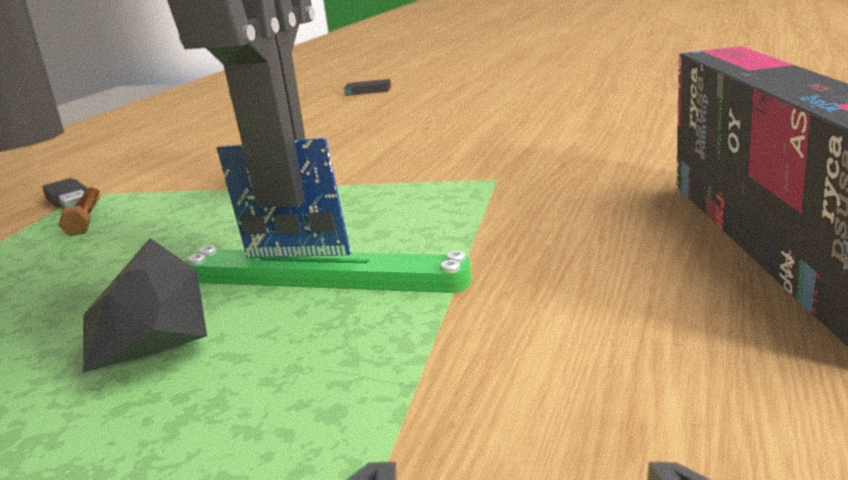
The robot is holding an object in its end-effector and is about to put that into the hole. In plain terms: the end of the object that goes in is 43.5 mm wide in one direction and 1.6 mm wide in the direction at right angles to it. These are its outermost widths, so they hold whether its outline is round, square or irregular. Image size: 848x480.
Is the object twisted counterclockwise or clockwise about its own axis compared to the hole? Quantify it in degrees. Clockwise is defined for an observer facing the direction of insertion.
Clockwise, 1°
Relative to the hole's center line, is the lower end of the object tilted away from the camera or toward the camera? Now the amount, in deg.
Toward, 1°
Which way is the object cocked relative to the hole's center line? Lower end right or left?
Right
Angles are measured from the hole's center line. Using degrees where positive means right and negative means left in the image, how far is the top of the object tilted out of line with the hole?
-3°
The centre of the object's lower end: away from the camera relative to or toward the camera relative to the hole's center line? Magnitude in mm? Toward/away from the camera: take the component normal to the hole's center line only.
Away, 3.0 mm
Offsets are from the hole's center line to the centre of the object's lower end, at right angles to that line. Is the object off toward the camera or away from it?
away
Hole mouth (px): (311, 259)
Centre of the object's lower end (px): (297, 255)
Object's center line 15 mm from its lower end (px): (288, 218)
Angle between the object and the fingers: 3°
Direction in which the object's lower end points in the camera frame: [0.16, 0.91, 0.37]
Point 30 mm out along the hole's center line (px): (296, 182)
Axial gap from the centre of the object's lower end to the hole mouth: 1.3 mm
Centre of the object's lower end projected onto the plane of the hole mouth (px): (298, 259)
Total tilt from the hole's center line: 3°
